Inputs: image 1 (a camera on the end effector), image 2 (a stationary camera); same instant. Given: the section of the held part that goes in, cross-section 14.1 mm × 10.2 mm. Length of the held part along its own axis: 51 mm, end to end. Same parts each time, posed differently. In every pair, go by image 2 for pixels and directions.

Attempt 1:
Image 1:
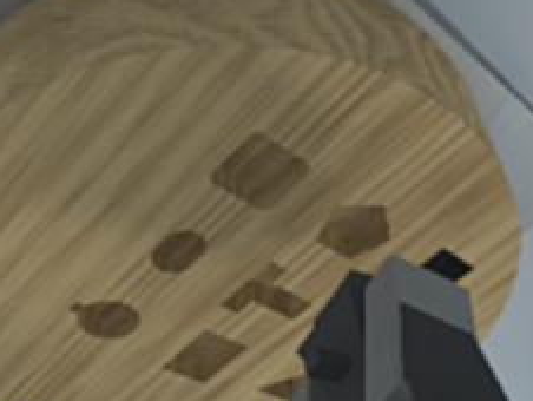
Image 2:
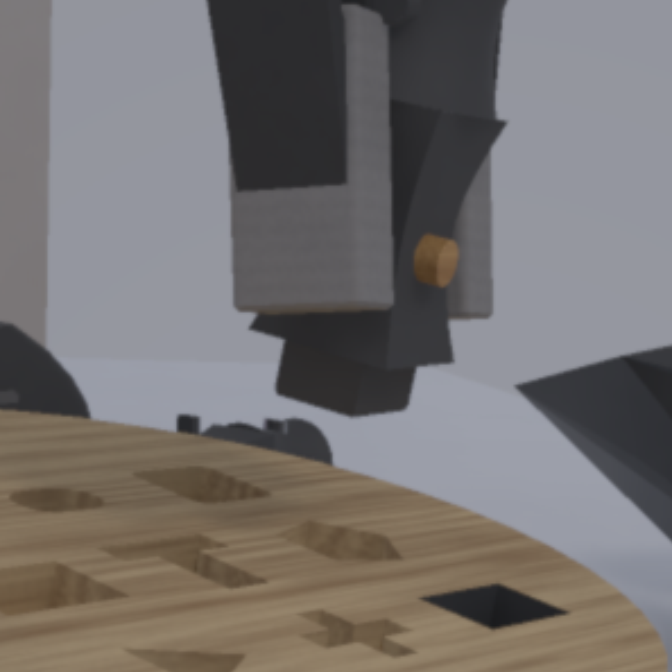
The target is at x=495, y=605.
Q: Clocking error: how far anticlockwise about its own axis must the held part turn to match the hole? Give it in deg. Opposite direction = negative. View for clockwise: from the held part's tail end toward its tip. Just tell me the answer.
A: -14
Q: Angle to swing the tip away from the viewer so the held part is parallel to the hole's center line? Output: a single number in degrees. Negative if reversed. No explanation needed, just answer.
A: 3
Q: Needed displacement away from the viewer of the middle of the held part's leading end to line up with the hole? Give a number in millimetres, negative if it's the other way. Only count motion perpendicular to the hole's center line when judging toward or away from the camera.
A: -13.0
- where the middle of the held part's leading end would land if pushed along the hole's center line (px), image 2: x=318, y=540

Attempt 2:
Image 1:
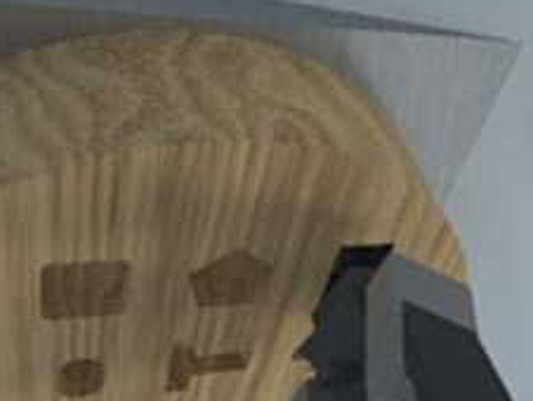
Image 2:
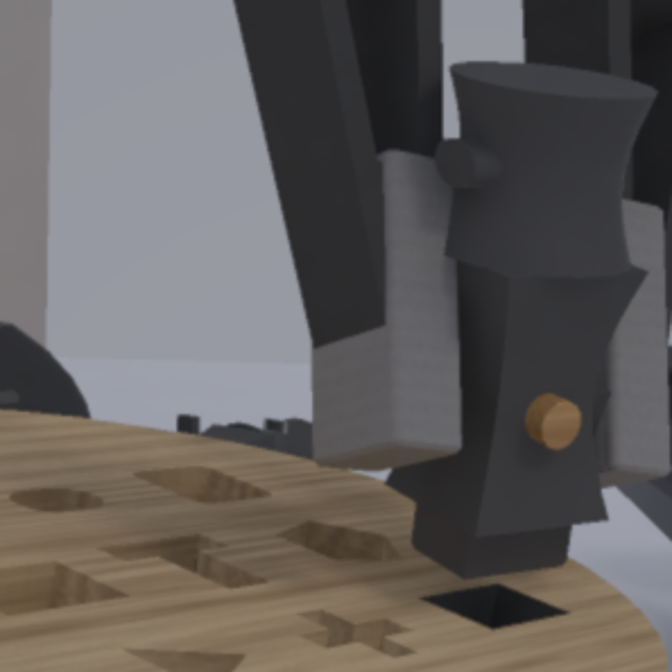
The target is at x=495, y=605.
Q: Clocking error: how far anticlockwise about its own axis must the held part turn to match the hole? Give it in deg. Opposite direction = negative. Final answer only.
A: 15
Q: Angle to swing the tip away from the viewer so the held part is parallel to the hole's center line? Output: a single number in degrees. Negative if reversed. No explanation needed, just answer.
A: -4
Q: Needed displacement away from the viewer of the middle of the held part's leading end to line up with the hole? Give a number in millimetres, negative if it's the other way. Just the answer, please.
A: -1.8
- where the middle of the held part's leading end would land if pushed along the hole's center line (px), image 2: x=480, y=597

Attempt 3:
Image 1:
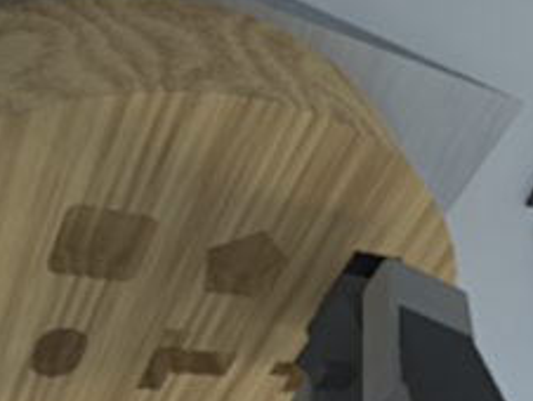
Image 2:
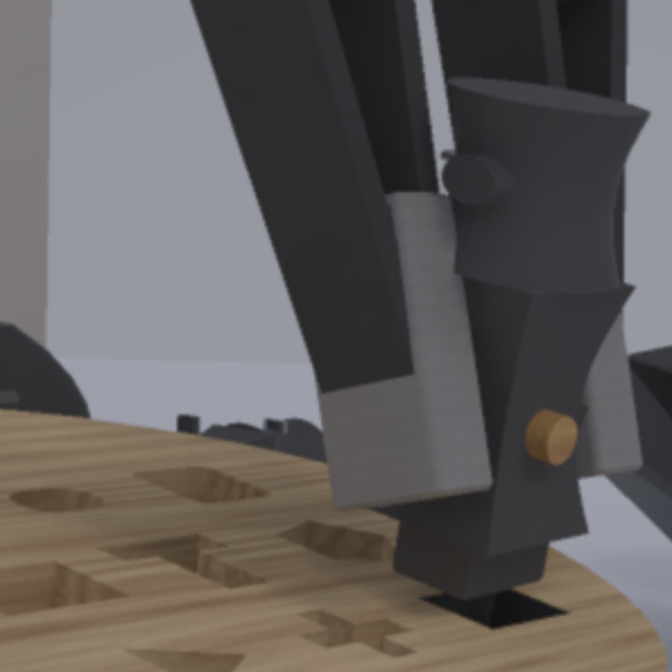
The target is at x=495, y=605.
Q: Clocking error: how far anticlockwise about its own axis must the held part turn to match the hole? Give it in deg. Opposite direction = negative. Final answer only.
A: 0
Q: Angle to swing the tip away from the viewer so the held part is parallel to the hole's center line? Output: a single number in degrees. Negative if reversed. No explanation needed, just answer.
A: -2
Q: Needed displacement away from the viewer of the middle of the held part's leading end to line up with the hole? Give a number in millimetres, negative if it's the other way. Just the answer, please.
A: 0.6
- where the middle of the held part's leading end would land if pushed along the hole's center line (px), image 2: x=462, y=600

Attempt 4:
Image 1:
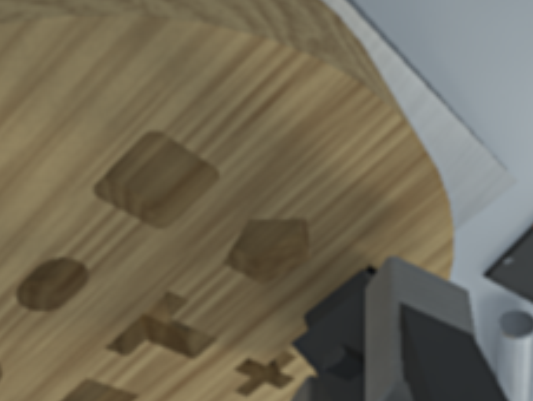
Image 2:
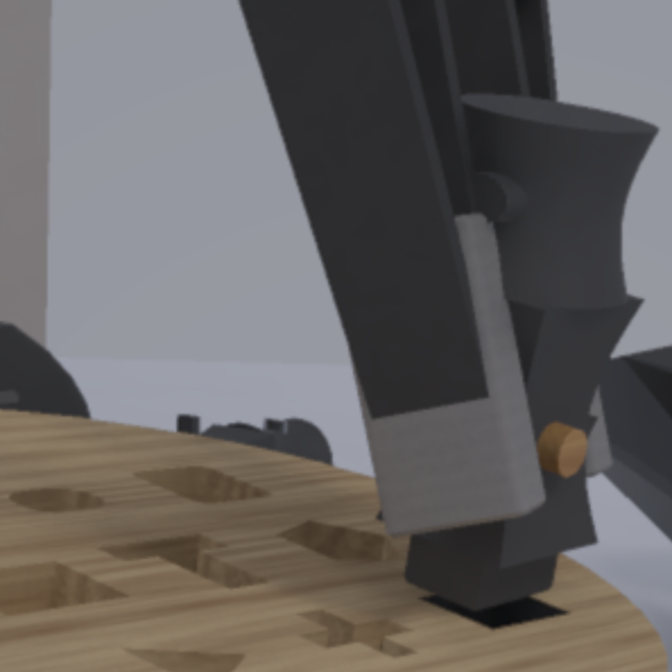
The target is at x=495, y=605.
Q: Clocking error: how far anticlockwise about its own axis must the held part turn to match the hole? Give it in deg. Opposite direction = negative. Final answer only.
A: -1
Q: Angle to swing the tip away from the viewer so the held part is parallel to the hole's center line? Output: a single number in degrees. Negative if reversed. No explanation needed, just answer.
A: -2
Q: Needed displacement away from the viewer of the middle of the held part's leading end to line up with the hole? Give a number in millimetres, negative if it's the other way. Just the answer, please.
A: -1.5
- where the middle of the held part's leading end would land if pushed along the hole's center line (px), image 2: x=475, y=597
